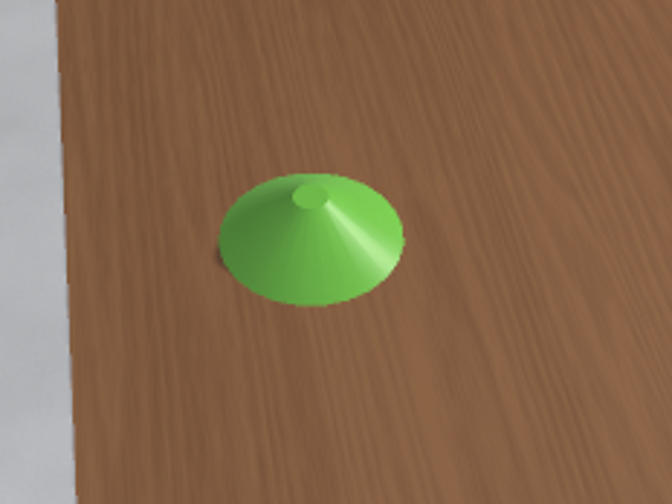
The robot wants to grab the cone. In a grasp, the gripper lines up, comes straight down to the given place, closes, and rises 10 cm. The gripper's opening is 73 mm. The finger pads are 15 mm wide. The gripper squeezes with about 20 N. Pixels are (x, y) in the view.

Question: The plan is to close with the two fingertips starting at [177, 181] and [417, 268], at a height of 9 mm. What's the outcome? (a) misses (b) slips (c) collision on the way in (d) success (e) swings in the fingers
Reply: b
